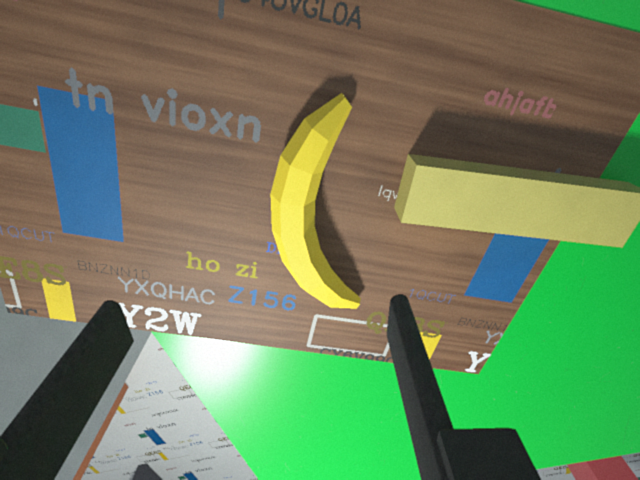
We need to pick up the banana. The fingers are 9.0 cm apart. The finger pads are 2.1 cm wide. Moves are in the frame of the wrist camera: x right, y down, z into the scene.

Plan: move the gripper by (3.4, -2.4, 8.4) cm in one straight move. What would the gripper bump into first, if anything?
Nothing
